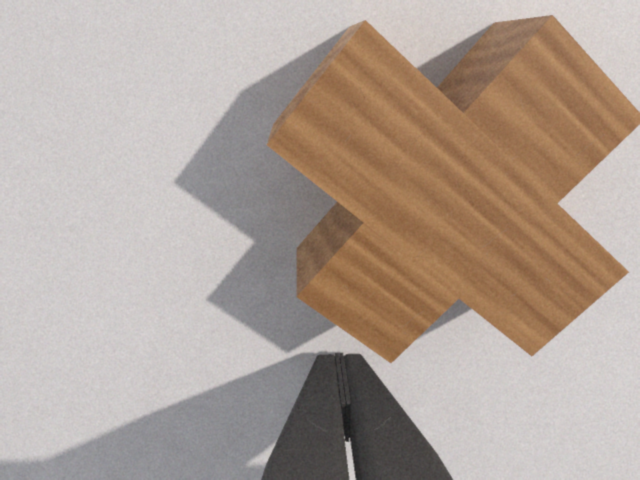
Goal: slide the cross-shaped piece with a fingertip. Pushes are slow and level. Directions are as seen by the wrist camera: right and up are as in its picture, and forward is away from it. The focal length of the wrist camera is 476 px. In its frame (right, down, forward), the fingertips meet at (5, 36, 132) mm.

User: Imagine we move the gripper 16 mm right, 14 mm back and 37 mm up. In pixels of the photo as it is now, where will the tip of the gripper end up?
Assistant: (406, 235)

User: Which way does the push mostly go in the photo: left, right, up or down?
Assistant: up

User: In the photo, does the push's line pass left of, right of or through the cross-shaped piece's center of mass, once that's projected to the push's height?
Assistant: Through it

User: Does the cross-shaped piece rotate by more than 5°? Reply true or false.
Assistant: false

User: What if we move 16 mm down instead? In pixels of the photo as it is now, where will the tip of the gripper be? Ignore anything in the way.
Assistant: (338, 426)

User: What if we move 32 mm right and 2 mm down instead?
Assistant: (455, 376)

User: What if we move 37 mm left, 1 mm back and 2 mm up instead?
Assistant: (203, 362)
